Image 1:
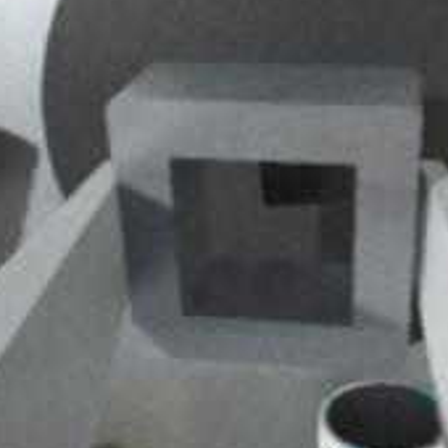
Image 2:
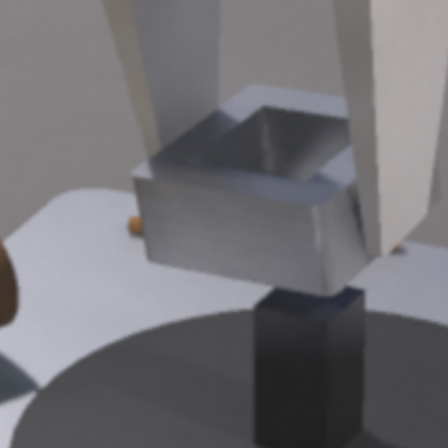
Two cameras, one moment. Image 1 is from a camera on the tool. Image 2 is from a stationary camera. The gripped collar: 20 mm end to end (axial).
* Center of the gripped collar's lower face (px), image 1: [283, 191]
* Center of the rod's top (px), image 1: [303, 162]
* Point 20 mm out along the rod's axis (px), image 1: [300, 197]
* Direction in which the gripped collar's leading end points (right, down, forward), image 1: [0.13, -0.43, 0.89]
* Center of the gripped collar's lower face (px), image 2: [295, 229]
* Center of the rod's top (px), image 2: [310, 297]
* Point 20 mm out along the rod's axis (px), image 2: [311, 209]
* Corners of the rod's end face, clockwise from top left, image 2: [253, 305], [292, 272], [366, 289], [328, 323]
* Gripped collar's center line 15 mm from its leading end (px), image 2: [286, 163]
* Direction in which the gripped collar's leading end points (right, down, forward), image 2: [0.11, 0.86, 0.50]
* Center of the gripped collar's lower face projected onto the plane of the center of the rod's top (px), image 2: [295, 295]
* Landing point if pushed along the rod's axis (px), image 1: [287, 165]

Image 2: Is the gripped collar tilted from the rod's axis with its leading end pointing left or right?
Right

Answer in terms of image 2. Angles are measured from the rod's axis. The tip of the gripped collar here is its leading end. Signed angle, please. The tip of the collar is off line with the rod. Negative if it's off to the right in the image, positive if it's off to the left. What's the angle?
-7°

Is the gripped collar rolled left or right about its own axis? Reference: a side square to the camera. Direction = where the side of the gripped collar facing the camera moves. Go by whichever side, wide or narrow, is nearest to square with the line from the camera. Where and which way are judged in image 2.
Left

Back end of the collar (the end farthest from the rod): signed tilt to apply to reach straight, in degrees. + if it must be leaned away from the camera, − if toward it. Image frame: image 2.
2°

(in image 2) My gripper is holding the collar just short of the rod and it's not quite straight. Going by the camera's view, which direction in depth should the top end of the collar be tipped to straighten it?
Away from the camera

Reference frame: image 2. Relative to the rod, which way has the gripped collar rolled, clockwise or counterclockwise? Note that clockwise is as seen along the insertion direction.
Clockwise

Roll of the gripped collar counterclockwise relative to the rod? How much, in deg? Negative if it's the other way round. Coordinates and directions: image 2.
-5

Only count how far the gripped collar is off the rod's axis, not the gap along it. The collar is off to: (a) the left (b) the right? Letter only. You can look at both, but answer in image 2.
a

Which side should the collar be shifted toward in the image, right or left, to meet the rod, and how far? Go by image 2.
Right, 3.1 mm

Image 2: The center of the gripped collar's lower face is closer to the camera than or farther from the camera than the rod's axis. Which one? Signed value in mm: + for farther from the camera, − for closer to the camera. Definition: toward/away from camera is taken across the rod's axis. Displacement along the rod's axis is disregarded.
1.0

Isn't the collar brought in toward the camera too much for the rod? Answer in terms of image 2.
No

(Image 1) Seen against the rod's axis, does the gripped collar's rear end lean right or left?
Left

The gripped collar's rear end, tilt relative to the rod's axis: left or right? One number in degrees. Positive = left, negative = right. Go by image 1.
5

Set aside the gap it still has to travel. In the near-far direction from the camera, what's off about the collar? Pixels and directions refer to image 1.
It's too far from the camera.

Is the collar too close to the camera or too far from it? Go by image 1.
Too far

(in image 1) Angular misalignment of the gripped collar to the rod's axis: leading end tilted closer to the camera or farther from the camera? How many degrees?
Closer, 6 deg

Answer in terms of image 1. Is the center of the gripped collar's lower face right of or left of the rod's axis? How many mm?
Left, 3.0 mm

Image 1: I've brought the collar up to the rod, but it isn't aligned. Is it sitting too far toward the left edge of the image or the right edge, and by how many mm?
The left edge, 3.0 mm
